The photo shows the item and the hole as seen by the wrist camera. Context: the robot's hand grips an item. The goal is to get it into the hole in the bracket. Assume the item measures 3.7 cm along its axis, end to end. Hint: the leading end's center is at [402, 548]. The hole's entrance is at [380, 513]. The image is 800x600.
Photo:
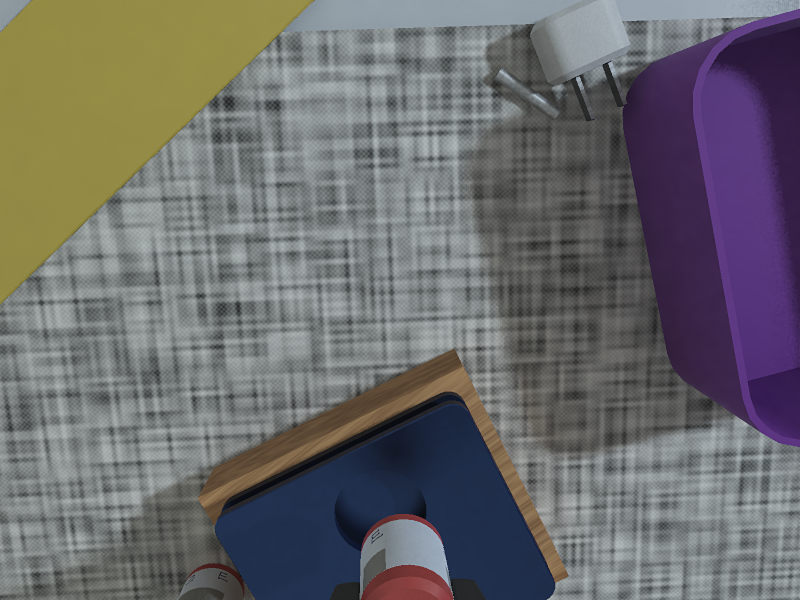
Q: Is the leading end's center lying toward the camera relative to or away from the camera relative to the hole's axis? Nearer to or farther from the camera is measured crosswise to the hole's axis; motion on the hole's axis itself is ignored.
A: Toward

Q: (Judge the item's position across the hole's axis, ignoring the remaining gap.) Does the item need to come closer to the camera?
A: No.

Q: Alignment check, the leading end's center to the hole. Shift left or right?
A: Left

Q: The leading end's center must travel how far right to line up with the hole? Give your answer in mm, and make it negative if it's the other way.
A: -6.7

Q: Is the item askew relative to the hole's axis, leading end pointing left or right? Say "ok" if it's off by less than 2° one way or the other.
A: ok
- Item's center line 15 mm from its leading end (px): [404, 576]
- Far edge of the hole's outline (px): [382, 555]
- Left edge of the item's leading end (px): [367, 550]
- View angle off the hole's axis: 28.2°
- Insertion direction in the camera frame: [-0.04, -0.18, 0.98]
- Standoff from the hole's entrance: 33.2 mm
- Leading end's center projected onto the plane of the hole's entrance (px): [398, 498]
